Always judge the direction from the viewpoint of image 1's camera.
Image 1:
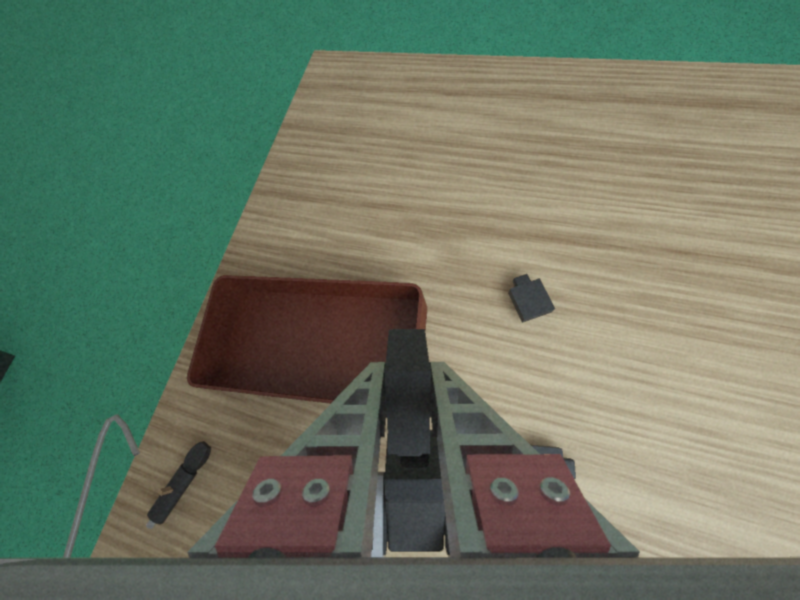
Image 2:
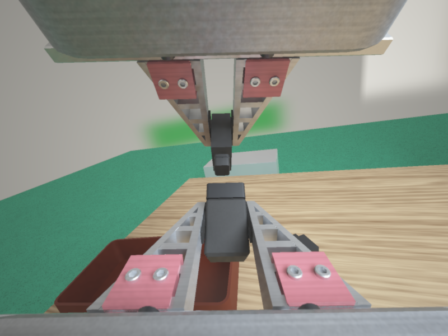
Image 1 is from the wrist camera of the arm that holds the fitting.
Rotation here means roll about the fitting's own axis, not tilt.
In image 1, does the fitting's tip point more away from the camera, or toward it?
Away
